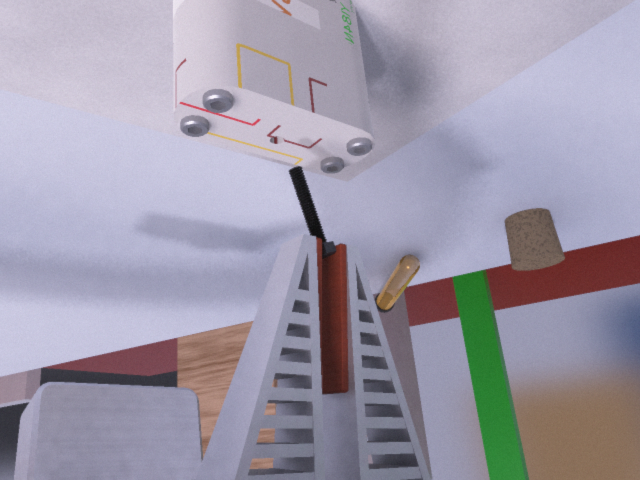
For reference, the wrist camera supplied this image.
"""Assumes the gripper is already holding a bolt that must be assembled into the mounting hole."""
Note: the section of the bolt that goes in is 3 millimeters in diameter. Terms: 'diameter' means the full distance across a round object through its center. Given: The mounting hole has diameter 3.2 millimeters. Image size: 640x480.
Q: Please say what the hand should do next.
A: Tilt the bolt's rear end 13° left and 11° closer to the camera, pivoting on its tip. Move the bolt 3.3 mm left and 5.0 mm farther from the camera. Then slide it straight in.
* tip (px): (295, 168)
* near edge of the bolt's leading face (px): (295, 166)
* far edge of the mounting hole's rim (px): (277, 143)
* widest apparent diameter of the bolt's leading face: 15 px
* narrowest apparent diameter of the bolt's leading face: 4 px
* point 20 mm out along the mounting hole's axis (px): (283, 224)
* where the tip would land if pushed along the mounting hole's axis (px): (291, 126)
